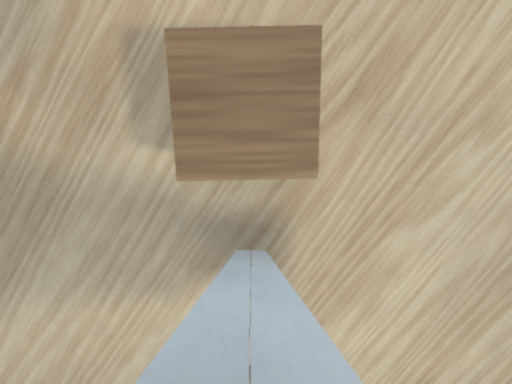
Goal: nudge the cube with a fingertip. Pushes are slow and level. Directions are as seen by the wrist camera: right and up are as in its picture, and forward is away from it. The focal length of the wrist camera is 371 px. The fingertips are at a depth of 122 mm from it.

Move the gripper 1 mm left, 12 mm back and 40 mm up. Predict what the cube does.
It slides along with almost no turn.

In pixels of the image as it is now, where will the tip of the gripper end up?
(248, 135)
